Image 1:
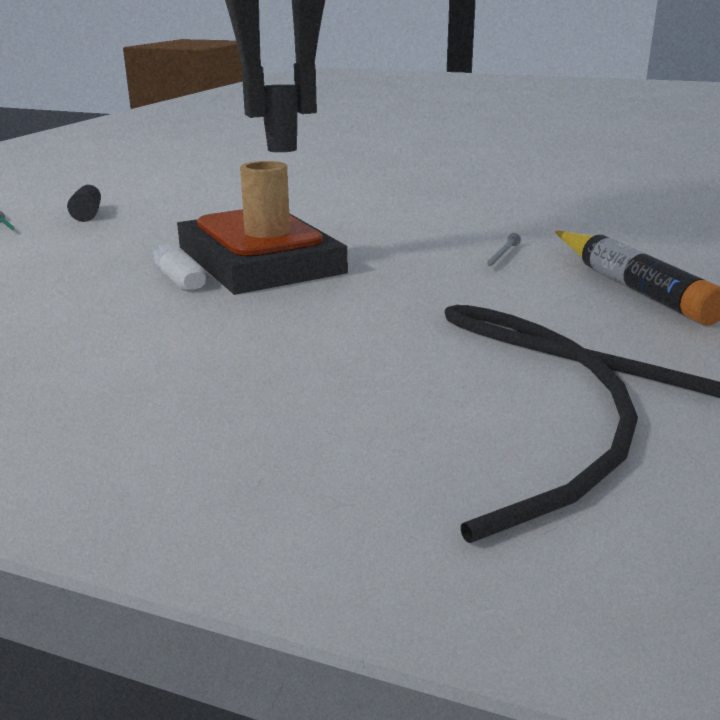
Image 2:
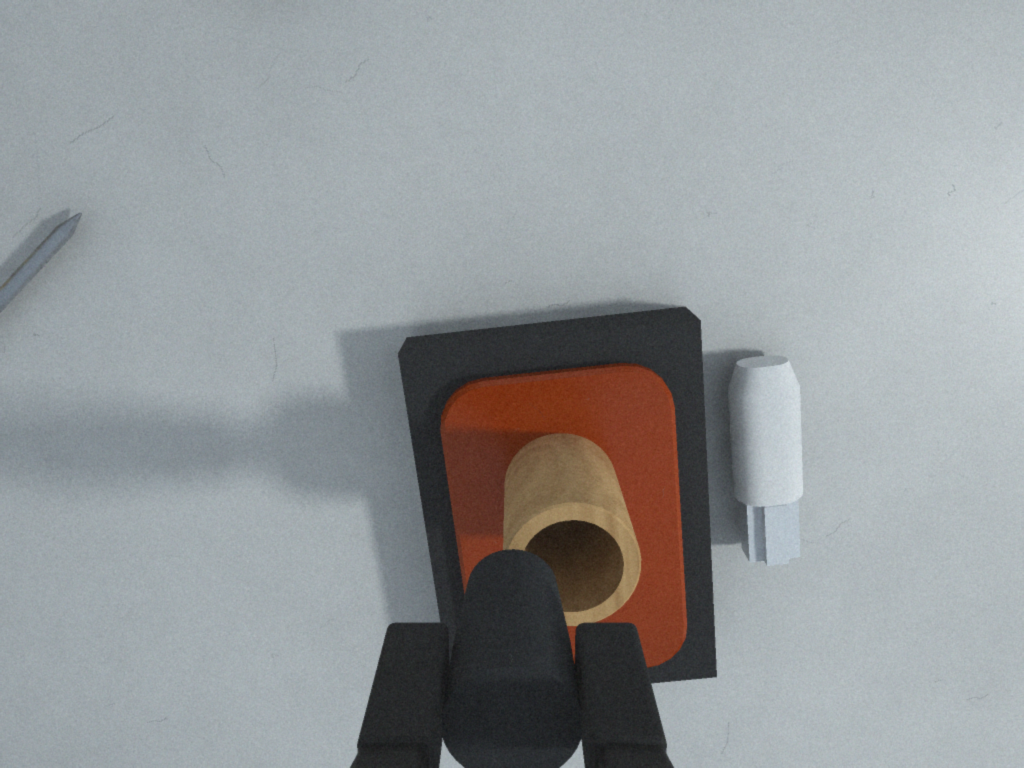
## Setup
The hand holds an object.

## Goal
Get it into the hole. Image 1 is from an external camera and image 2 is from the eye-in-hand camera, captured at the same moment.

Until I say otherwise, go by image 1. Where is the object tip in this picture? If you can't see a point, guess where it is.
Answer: [282, 150]
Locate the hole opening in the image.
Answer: [263, 165]
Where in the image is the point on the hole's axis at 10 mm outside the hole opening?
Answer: [262, 145]
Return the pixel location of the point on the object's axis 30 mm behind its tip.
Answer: [278, 87]
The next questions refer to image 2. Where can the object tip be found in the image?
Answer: [512, 588]
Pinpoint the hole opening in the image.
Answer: [572, 567]
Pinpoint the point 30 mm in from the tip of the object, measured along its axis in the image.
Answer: [512, 723]
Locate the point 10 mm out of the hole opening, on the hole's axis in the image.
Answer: [576, 599]
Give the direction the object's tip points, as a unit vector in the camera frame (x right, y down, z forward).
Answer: [0.00, -0.32, 0.95]
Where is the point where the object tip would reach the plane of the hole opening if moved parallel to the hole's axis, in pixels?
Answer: [512, 567]
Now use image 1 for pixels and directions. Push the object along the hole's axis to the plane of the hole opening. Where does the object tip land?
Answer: [283, 163]
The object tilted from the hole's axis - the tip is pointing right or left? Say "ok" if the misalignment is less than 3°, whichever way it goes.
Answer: ok
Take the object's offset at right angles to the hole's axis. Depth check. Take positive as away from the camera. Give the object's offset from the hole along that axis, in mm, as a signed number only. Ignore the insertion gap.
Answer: +2.9
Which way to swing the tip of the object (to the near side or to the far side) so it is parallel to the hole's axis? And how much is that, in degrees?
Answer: Far side, 2°
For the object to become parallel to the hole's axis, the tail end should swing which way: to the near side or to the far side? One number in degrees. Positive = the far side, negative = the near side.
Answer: -2
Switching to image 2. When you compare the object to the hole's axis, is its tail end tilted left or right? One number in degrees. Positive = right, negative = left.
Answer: 0
